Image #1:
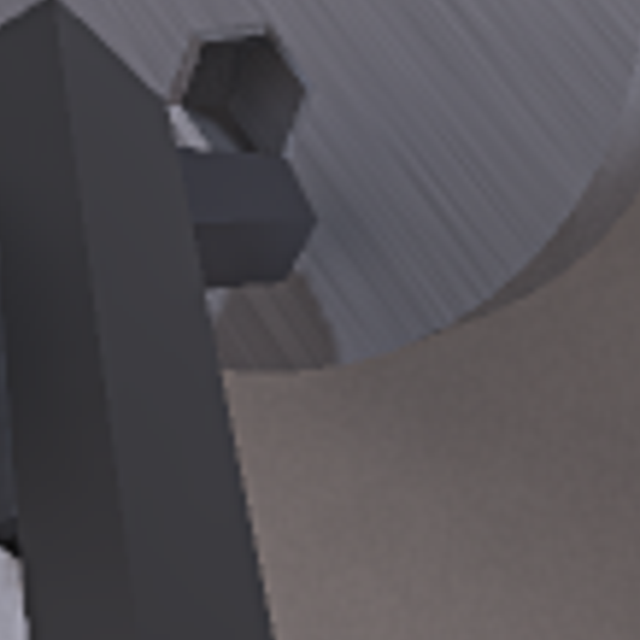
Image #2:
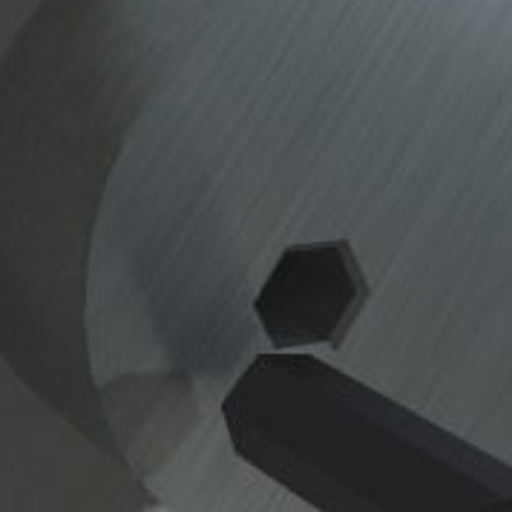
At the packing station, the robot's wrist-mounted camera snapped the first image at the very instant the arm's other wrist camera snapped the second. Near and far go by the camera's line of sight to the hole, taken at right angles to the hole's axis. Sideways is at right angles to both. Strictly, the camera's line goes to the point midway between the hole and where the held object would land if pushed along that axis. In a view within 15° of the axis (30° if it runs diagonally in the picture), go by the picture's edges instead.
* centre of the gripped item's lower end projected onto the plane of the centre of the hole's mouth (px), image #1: (281, 213)
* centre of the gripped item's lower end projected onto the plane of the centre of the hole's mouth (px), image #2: (237, 378)
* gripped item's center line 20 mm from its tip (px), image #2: (408, 486)

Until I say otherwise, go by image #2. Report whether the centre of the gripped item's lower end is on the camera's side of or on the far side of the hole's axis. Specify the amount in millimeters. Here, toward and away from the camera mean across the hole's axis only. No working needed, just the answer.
camera's side, 2 mm
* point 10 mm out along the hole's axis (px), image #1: (188, 93)
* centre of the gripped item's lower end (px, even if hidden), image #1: (255, 216)
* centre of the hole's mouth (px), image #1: (238, 97)

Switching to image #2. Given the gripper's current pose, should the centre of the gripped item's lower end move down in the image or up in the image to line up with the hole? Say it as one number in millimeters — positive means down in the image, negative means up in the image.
-9

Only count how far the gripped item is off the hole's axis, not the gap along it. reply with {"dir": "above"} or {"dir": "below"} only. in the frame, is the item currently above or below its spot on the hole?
{"dir": "below"}
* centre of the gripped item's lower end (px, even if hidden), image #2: (268, 400)

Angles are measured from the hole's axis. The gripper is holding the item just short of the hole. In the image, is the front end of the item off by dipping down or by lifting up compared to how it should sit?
down
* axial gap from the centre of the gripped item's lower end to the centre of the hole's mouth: 6 mm
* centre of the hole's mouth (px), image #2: (311, 300)

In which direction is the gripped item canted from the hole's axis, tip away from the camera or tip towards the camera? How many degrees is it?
towards, 1°

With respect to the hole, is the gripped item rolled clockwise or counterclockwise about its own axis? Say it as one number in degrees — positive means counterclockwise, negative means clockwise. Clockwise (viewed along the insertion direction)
-9

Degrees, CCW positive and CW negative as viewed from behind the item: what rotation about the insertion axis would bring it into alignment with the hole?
9°
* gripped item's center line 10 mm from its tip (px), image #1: (203, 216)
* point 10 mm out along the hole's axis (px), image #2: (371, 335)
